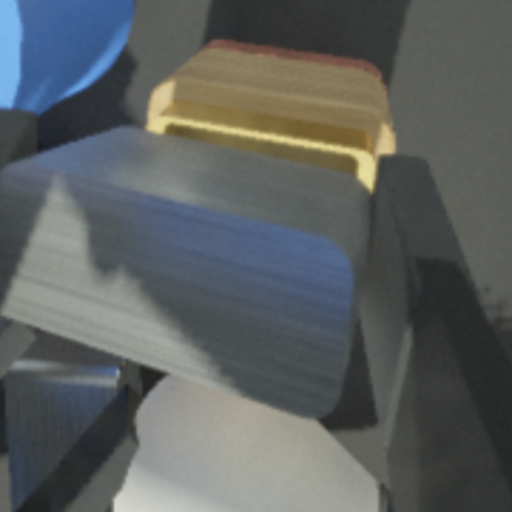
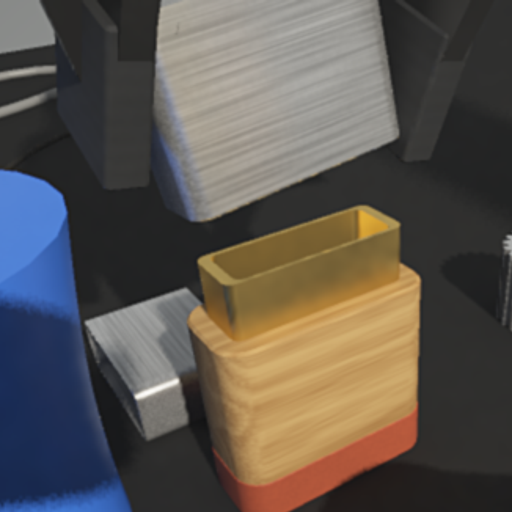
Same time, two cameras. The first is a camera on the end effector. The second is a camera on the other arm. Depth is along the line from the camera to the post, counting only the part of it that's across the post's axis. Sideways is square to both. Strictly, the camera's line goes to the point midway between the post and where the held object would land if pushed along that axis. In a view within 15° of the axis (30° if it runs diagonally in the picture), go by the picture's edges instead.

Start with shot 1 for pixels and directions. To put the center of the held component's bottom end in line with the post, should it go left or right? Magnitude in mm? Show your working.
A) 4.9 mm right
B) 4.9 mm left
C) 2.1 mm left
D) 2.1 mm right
Leading end at (226, 205), post at (255, 172)
Gap along the axis ≈ 13.9 mm
Pushed straight on, it lands at (242, 170)
Its miss has a component of 12.8 px left
Scale that way ≈ 6.24 px/mm
Offset = 12.8 / 6.24 = 2.1 mm
Final answer: D
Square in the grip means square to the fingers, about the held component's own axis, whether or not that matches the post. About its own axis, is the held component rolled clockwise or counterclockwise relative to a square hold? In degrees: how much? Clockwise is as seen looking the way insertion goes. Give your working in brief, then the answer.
Across its leading end, its midline runs from (101, 175) to (369, 240)
Square in the fingers, that would run from (101, 178) to (370, 236)
So it's rolled about 2° clockwise
Final answer: 2 degrees clockwise
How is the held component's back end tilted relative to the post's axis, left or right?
Left
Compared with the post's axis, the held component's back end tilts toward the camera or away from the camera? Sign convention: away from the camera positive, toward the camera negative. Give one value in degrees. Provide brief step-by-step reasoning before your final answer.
Leading end at (226, 205)
20 mm back along its center line: (178, 250)
If it were straight, that would be at (194, 278)
The difference has a component of 14.9 px toward the camera
At about 8.49 px/mm, that's 14.9 / 8.49 = 1.8 mm
Its back end leans asin(1.8 / 20) = 5° that way, so its leading end points away from the camera
Final answer: -5
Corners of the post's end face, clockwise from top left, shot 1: (151, 114), (375, 153), (367, 234), (144, 189)
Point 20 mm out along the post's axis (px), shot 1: (234, 225)
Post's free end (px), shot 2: (301, 241)
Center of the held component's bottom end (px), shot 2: (284, 170)
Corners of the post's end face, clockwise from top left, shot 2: (194, 259), (364, 204), (404, 225), (226, 287)
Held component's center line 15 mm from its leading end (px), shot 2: (260, 77)
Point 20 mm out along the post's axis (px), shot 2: (292, 130)
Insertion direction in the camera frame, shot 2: [0.06, 0.80, 0.60]
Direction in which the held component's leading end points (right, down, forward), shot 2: [0.22, 0.81, 0.55]
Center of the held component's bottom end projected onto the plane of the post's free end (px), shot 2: (291, 245)
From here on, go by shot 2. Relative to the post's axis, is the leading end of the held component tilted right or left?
Right
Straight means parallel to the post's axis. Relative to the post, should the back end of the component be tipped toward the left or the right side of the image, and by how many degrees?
Toward the right side, 9 degrees
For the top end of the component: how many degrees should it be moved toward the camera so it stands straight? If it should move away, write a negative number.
+3°
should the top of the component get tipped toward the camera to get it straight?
yes
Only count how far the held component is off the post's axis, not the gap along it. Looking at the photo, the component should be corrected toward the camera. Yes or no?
No
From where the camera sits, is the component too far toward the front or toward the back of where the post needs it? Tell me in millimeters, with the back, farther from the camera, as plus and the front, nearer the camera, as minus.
-1.2 mm
